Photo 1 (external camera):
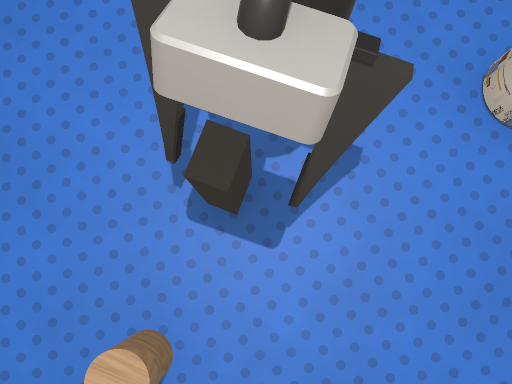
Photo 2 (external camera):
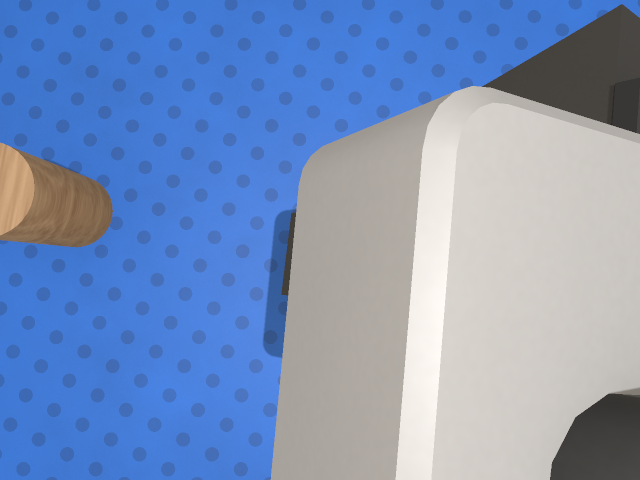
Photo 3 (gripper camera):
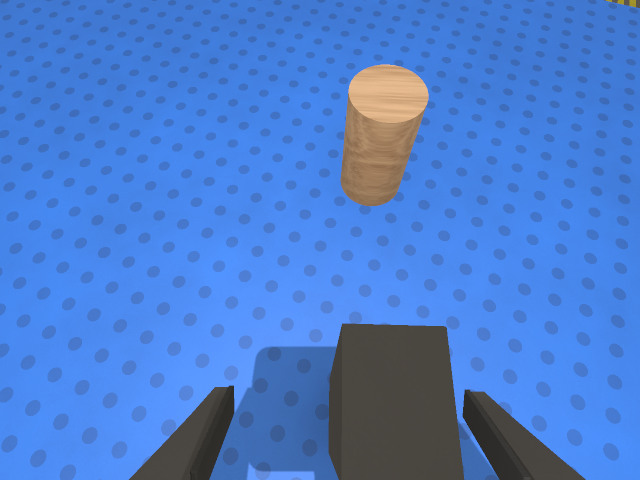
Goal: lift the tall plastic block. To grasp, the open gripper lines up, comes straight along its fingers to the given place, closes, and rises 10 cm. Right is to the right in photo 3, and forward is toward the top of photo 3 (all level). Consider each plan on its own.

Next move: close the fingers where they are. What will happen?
It's held firmly, and lifts cleanly.

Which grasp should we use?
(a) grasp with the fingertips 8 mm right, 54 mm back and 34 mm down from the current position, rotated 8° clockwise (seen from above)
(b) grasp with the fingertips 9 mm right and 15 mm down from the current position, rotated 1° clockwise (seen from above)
(b)

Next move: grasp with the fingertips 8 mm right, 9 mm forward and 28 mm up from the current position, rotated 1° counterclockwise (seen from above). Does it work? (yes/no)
yes

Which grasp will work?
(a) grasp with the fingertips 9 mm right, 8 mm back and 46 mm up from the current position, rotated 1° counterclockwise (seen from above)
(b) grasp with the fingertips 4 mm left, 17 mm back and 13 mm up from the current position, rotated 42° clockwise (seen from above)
(a)

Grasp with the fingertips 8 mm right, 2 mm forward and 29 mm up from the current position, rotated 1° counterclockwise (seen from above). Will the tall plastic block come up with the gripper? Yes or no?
Yes

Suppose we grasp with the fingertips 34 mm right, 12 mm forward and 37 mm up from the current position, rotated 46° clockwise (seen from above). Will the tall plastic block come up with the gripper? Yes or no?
No

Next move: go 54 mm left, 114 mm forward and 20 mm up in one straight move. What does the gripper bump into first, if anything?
The tall plastic block

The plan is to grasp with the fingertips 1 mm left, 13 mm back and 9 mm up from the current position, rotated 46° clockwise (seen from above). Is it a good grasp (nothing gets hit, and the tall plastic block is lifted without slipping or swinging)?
No.

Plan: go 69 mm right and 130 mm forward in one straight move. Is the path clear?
No.

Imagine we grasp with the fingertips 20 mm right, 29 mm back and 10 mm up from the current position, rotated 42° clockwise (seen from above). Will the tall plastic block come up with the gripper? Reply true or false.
false

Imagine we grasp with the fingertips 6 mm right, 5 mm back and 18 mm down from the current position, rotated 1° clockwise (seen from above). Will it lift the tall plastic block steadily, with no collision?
Yes.
